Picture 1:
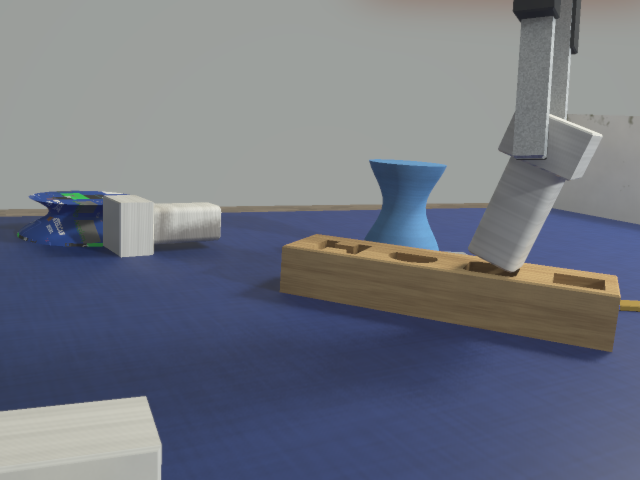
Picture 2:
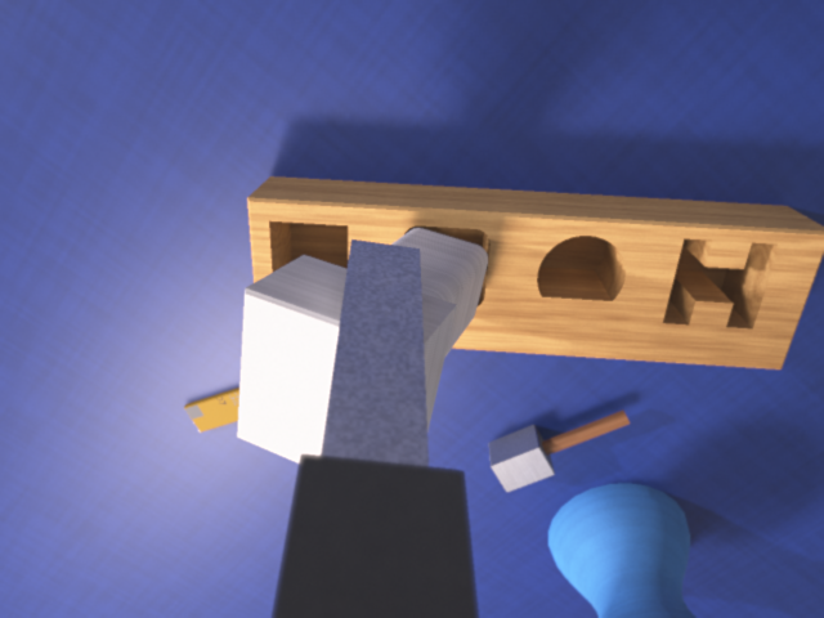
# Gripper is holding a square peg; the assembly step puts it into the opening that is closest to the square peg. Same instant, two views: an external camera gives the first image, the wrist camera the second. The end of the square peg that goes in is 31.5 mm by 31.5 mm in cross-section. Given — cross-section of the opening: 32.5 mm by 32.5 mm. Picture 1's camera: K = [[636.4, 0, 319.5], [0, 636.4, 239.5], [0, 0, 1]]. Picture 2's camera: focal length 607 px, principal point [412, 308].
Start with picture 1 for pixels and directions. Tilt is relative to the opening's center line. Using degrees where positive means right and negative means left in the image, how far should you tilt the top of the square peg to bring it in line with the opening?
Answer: -18.0°

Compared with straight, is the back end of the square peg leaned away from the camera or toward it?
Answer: Toward the camera

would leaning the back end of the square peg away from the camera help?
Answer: yes

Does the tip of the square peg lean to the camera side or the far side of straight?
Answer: It leans to the far side, by 4.1°.

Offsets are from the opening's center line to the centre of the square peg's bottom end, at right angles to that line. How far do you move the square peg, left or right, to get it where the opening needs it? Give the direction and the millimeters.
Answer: 1.0 mm left
